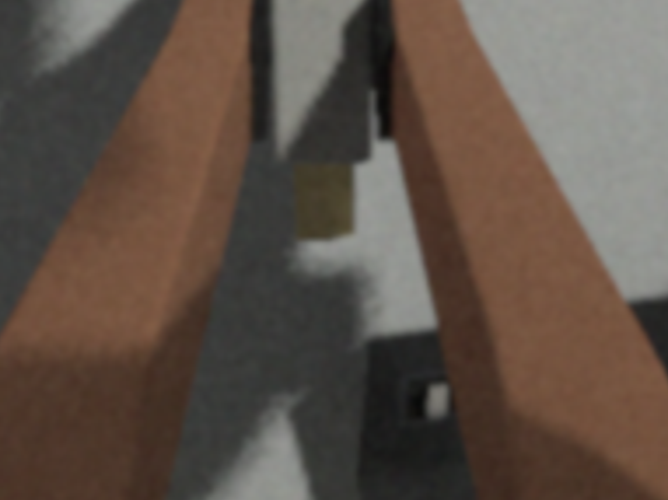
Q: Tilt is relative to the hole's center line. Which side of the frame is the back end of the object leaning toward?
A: Right
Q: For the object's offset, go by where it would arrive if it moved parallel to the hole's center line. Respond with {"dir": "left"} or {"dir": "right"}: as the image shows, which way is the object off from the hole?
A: {"dir": "left"}
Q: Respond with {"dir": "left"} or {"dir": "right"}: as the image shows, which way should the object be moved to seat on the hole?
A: {"dir": "right"}
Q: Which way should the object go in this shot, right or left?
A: It should go right.
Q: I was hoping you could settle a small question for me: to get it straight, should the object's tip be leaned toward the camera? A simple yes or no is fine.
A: Yes
